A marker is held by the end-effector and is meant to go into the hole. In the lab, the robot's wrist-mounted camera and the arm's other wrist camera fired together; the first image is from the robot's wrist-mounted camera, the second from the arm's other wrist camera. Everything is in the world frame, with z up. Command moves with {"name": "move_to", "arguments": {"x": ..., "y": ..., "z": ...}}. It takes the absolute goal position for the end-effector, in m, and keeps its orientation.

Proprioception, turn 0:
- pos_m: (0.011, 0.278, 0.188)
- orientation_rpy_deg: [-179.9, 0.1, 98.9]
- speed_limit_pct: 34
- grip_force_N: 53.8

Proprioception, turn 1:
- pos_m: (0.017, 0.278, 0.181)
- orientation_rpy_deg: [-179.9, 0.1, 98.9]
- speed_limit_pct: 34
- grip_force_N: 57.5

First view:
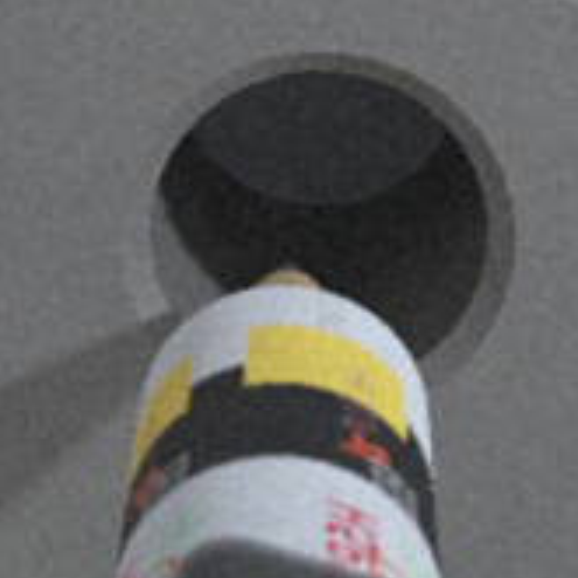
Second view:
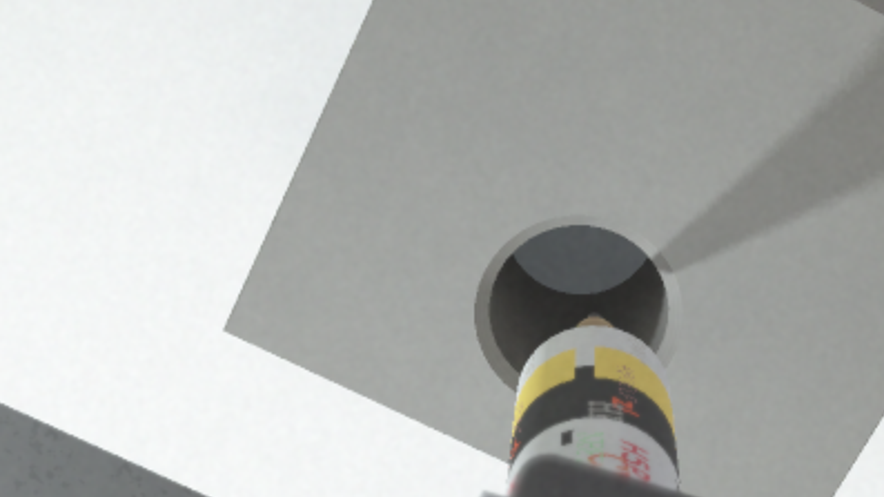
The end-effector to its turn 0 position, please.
{"name": "move_to", "arguments": {"x": 0.011, "y": 0.278, "z": 0.188}}
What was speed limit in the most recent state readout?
34%
